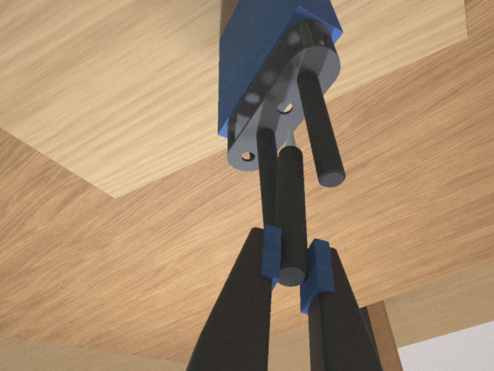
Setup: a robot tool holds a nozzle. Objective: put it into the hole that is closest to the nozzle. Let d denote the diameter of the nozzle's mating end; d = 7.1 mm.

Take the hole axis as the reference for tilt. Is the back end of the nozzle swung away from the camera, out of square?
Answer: No
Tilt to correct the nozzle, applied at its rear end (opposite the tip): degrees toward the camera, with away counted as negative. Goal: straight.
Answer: -15.0°
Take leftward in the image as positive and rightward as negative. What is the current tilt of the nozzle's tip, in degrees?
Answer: -4.8°
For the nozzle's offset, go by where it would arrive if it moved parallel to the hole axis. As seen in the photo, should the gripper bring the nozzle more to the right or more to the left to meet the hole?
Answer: It should bring it more to the left.
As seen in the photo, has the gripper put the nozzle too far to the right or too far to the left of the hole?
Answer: It has put it too far to the right.
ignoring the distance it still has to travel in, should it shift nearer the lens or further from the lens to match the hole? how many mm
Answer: further from the lens, 2.9 mm
